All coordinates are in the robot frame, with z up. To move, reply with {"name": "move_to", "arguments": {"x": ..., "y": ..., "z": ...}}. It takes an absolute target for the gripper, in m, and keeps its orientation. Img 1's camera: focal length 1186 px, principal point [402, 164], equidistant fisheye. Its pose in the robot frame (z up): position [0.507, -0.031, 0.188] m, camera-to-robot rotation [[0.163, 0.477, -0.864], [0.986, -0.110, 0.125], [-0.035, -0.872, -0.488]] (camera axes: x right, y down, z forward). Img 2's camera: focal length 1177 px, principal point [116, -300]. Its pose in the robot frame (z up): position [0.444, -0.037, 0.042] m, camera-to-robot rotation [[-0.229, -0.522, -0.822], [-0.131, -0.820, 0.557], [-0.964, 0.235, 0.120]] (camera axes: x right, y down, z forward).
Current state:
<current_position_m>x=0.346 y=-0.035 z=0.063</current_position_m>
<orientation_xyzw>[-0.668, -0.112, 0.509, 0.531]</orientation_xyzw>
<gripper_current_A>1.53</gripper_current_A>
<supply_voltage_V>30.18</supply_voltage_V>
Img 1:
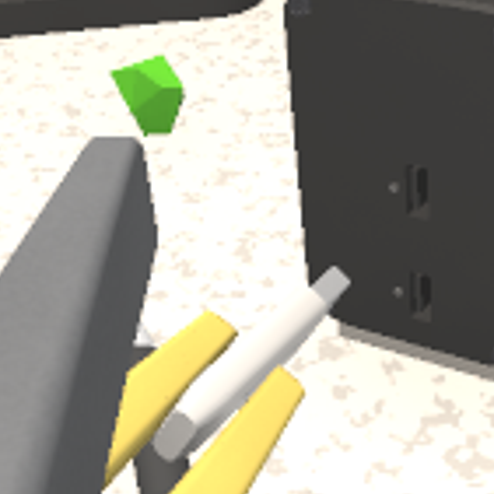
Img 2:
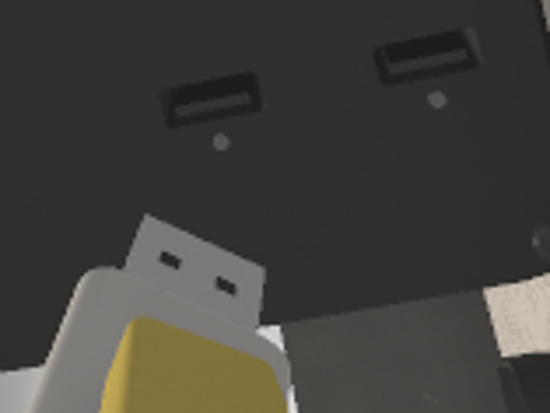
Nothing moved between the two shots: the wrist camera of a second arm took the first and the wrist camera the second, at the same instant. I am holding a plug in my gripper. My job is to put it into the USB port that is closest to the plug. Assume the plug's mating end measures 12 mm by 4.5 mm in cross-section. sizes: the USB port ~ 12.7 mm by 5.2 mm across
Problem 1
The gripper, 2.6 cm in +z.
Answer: {"name": "move_to", "arguments": {"x": 0.346, "y": -0.035, "z": 0.089}}
